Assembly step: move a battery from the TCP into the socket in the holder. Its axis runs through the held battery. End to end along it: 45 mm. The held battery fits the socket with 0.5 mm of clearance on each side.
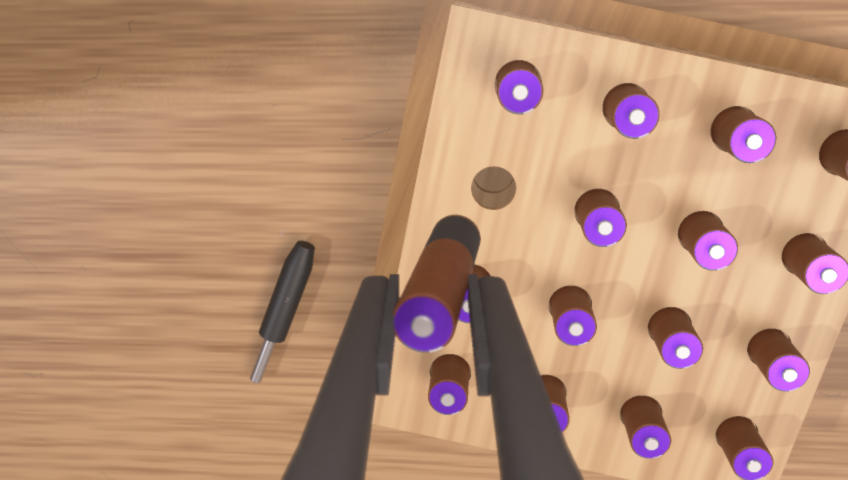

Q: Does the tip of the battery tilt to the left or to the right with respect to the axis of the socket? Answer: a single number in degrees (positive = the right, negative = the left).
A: 5
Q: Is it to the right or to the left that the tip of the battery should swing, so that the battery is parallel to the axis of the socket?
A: left
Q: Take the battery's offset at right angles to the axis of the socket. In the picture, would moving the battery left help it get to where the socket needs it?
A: No
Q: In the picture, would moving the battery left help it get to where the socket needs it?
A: No
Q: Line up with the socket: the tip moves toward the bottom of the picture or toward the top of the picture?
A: up
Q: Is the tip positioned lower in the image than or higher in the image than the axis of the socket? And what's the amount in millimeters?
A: lower, 1 mm
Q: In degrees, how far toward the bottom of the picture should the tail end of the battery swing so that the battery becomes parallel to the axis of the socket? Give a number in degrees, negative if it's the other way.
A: -1
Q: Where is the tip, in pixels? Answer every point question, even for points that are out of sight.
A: [456, 237]
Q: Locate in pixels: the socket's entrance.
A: [493, 188]
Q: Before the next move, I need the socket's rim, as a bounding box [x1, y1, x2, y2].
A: [471, 166, 516, 209]
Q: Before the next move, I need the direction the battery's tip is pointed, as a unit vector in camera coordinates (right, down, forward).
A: [0.16, -0.32, 0.93]
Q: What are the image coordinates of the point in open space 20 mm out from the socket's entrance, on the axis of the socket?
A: [494, 210]
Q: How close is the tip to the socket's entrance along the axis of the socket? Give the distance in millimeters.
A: Can't tell exactly when looking along the axis: probably 22 to 43 mm. A look from the side would help.
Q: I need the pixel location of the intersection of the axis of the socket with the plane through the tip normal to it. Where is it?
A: [494, 232]
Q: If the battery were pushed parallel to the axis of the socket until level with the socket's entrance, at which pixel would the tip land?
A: [462, 192]
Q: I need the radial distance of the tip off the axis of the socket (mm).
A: 8 mm
